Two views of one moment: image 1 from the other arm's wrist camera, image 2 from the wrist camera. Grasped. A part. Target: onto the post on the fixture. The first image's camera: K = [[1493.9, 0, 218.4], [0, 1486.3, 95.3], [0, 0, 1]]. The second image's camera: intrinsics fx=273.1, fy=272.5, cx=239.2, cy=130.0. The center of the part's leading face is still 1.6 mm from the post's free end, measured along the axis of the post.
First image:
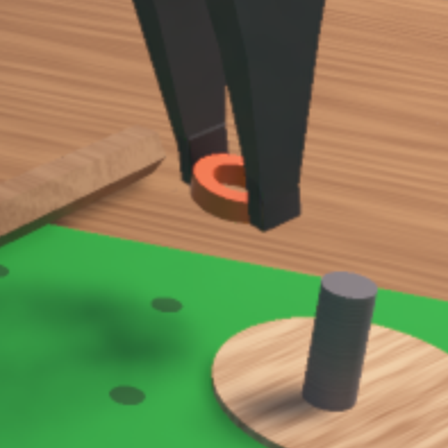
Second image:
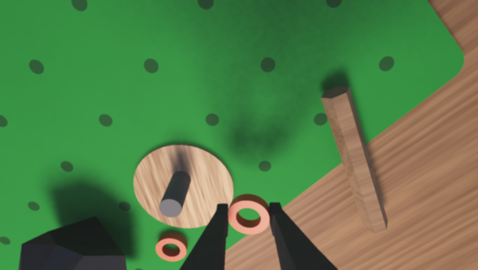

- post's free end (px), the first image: (349, 284)
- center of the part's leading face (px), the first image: (233, 199)
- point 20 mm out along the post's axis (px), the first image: (364, 202)
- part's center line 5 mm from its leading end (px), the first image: (238, 181)
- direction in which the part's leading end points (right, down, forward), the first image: [-0.21, 0.88, 0.44]
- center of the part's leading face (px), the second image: (249, 210)
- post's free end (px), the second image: (170, 208)
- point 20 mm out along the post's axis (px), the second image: (159, 235)
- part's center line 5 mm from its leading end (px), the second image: (248, 216)
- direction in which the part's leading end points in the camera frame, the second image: [0.15, -0.39, 0.91]
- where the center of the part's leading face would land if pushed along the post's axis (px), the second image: (249, 208)
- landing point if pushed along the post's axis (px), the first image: (233, 205)

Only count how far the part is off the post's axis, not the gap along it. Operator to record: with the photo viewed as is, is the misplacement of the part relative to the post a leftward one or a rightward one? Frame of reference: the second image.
Rightward

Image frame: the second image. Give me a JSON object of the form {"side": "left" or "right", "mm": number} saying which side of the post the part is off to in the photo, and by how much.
{"side": "right", "mm": 43}

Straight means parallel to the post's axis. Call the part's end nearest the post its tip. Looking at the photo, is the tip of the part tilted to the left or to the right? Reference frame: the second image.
To the right.

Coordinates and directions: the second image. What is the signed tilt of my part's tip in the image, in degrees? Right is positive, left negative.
8°

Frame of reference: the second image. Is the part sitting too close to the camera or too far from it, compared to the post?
Too close

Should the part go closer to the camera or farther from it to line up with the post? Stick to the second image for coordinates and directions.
Farther
